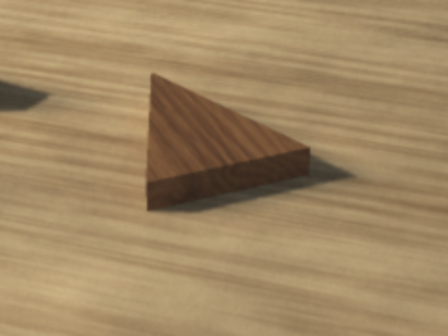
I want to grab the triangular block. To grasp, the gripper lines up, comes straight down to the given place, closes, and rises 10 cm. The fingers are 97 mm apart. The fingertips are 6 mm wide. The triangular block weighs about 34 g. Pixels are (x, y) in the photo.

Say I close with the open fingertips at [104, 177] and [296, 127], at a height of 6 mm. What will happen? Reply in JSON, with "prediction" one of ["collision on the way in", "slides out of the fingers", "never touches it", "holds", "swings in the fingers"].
{"prediction": "holds"}
